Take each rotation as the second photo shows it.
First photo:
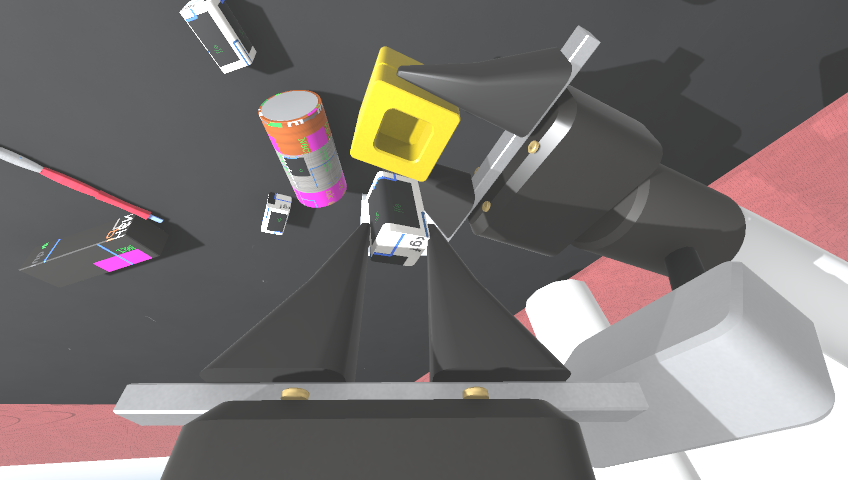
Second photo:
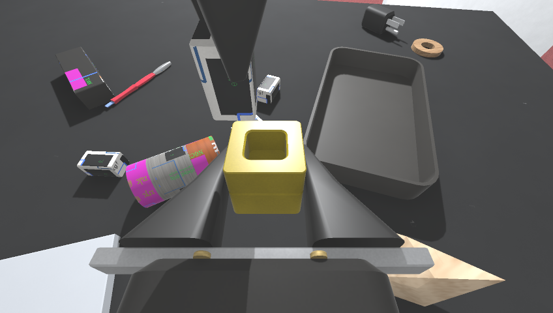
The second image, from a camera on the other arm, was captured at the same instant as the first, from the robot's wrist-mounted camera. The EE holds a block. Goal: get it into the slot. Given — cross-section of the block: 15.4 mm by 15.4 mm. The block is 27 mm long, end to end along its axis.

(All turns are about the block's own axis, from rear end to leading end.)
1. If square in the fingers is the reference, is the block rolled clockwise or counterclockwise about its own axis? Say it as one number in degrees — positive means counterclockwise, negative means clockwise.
-23
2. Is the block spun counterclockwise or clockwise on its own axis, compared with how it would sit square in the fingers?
clockwise
